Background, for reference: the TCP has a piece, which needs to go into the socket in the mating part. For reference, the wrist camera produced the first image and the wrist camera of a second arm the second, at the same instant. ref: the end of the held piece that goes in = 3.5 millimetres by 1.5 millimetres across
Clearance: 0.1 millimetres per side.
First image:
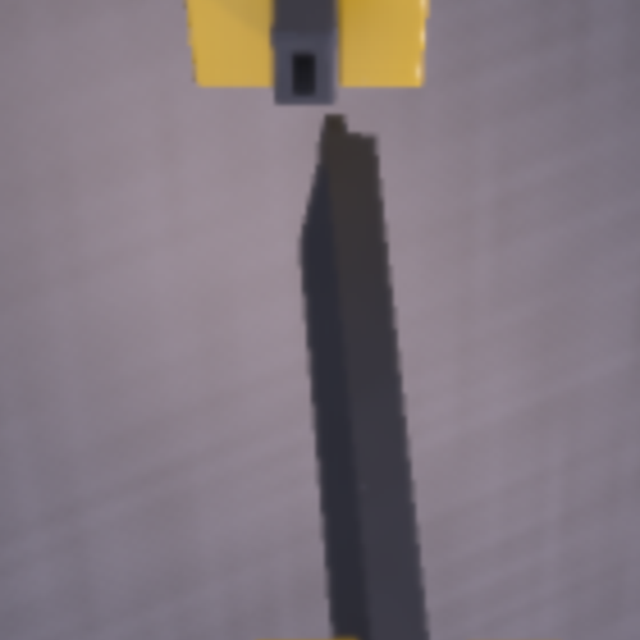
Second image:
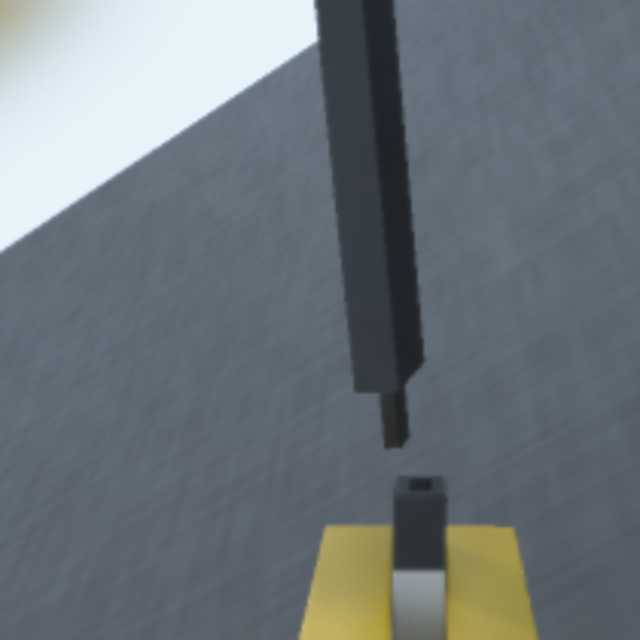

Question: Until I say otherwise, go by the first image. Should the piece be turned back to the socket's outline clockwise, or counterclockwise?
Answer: counterclockwise
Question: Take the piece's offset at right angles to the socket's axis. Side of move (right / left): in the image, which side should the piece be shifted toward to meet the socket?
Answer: Left
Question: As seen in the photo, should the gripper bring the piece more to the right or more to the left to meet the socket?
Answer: It should bring it more to the left.
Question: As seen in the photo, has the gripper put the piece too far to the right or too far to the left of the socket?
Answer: It has put it too far to the right.
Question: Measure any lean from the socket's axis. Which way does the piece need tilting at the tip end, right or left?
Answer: Right
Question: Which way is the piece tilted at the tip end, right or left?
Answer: Left
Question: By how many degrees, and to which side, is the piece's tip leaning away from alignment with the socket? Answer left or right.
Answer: 5 degrees, left
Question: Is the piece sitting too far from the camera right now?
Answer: Yes
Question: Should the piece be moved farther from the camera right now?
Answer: No
